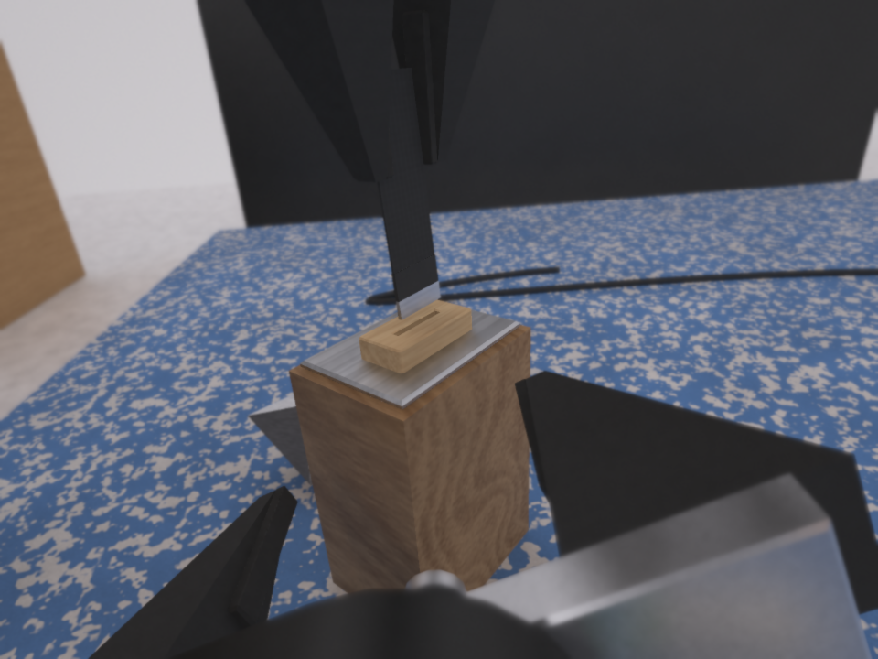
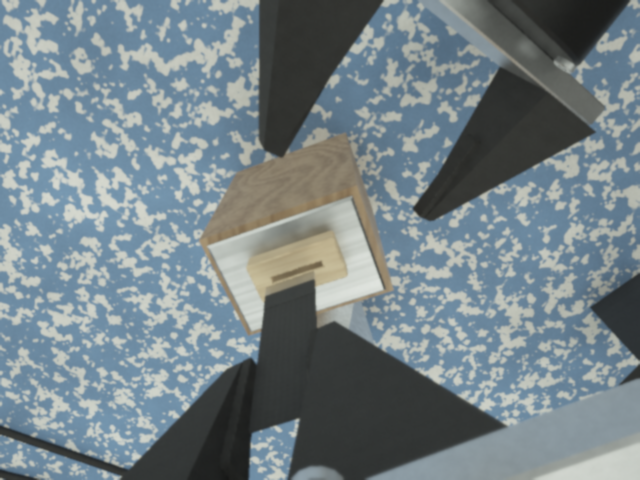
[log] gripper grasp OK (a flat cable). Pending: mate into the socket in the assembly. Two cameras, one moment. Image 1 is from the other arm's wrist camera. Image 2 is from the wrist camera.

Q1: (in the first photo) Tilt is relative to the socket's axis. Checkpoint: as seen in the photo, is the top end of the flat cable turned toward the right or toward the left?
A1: left

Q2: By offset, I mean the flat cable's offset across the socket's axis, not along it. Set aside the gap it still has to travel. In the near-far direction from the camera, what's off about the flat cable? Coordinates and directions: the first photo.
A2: It's too far from the camera.

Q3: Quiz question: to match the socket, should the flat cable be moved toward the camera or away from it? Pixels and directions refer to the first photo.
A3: Toward it

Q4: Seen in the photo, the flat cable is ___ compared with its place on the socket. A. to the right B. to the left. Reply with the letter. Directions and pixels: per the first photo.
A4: A

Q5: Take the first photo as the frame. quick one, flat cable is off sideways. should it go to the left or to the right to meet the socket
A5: to the left

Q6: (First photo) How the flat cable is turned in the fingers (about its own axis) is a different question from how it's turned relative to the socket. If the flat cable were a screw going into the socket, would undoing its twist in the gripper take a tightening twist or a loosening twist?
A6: It would take a loosening twist of 6.8 degrees.

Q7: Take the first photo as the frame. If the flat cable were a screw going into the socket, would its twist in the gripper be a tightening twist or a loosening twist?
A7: It would be a tightening twist of 6.8 degrees.

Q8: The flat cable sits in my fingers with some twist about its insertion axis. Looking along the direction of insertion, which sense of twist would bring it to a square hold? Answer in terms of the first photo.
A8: Counterclockwise
